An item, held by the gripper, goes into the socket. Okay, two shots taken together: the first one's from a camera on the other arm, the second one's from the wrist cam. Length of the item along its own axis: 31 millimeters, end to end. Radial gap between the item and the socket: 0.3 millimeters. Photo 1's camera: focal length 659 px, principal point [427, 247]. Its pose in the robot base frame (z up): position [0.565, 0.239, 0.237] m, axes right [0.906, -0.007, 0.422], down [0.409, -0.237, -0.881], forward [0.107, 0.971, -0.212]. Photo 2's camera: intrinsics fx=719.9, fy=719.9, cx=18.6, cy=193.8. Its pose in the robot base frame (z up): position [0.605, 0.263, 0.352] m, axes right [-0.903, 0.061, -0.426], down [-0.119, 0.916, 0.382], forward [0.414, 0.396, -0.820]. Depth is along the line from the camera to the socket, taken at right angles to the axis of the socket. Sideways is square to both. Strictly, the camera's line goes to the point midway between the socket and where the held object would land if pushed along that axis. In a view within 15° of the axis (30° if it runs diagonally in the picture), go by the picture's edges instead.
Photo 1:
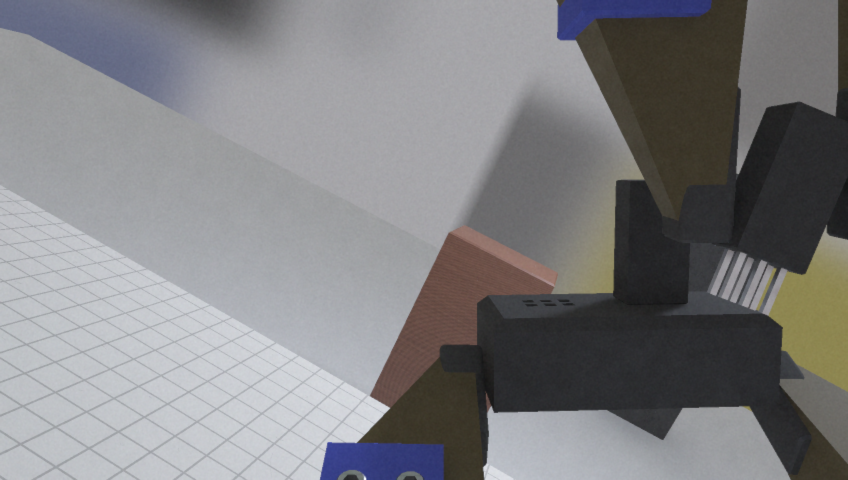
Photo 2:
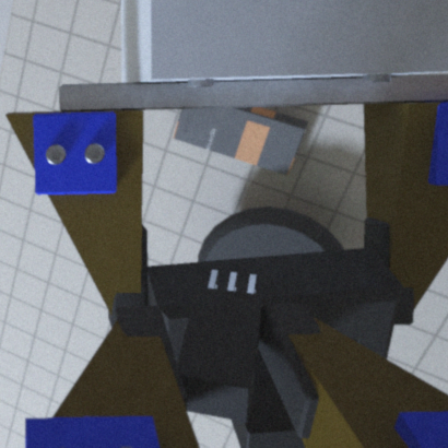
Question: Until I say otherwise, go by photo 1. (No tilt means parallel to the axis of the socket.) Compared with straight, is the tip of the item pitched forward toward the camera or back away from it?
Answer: The tip is pitched forward toward the camera.

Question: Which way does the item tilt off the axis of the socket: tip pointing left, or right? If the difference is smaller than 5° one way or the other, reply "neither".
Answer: left

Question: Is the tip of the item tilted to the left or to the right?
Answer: The tip is tilted to the left.

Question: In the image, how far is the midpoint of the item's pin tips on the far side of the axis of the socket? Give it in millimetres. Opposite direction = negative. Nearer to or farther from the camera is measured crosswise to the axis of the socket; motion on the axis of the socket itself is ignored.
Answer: -14.5

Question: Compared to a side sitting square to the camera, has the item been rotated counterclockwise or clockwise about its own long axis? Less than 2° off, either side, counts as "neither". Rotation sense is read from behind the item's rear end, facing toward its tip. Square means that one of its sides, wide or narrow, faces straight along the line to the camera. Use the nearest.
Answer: counterclockwise

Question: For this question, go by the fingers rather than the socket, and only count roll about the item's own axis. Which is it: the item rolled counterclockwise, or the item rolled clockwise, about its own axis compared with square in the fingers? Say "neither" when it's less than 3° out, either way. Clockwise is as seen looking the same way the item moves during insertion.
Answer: counterclockwise

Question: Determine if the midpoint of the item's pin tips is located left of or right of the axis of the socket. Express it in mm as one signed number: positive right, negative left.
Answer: +30.8

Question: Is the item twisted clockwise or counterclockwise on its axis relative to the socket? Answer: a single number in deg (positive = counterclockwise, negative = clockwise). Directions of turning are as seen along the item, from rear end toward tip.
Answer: +1
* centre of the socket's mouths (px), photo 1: [548, 302]
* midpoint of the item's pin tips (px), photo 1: [736, 303]
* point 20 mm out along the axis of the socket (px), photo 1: [549, 197]
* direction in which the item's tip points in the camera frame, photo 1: [-0.35, 0.93, 0.08]
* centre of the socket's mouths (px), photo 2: [336, 350]
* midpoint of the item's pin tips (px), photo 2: [233, 281]
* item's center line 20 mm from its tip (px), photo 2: [219, 353]
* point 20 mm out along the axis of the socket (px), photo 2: [378, 424]
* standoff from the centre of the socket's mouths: 4.4 mm
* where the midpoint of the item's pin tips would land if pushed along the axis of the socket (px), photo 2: [227, 268]
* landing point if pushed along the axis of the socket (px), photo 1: [735, 331]

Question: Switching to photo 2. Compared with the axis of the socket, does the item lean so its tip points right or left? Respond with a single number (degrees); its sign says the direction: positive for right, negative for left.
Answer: +20

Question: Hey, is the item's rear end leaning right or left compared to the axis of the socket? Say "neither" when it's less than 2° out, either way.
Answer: left
